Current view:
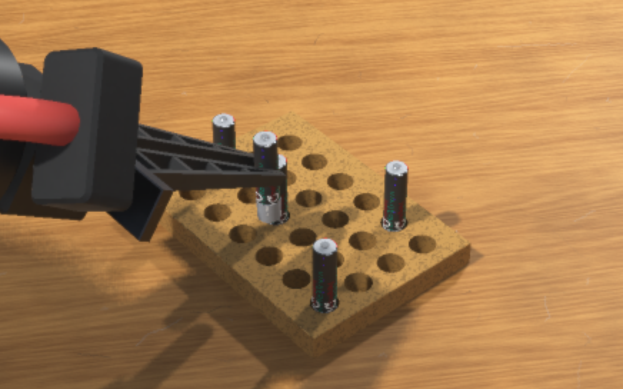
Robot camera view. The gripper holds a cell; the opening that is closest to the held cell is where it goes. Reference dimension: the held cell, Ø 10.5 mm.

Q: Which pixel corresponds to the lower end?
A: (269, 215)
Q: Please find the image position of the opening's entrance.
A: (269, 256)
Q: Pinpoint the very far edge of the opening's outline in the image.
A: (268, 246)
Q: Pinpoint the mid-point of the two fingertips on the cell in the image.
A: (270, 170)
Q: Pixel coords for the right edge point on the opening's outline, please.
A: (283, 255)
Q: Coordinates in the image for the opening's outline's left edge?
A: (254, 256)
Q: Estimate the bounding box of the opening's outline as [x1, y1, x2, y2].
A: [254, 246, 283, 265]
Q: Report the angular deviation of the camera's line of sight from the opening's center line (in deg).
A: 47°
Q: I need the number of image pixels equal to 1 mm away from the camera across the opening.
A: 1.5
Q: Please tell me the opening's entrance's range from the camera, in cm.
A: 65.9 cm
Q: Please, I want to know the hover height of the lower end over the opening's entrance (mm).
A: 19.1 mm
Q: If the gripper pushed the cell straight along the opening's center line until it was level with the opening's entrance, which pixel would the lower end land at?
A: (270, 247)
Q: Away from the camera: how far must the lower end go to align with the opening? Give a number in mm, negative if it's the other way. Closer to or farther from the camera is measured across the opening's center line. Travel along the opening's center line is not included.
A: -5.5
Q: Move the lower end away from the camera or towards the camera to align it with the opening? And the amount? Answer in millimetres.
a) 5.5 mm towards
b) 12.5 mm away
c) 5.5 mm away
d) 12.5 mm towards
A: a
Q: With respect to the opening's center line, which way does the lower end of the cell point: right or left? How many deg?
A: right, 2°
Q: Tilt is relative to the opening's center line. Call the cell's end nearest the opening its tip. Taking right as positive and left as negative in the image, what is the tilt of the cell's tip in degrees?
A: 2°
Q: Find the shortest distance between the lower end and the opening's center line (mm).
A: 5.5 mm
